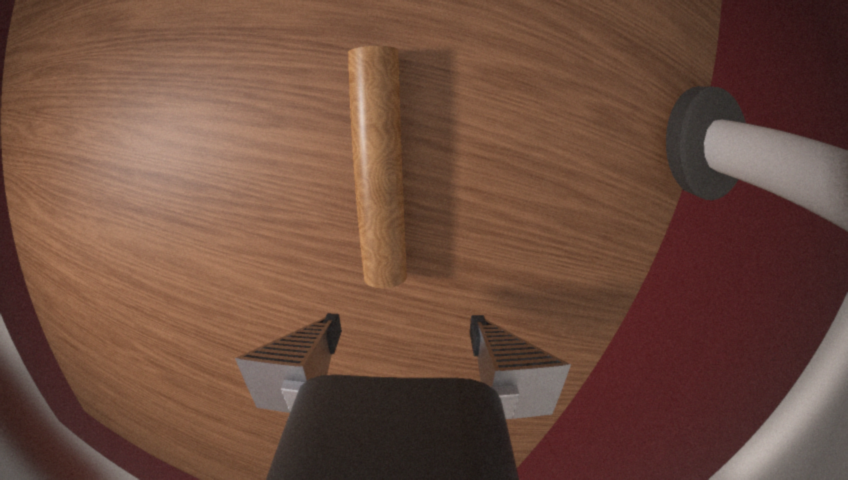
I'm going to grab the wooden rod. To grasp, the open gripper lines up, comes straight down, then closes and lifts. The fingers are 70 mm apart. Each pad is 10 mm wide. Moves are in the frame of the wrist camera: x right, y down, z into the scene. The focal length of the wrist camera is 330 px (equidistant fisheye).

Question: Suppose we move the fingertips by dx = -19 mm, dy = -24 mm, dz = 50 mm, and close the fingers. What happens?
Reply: It's held firmly, and lifts cleanly.
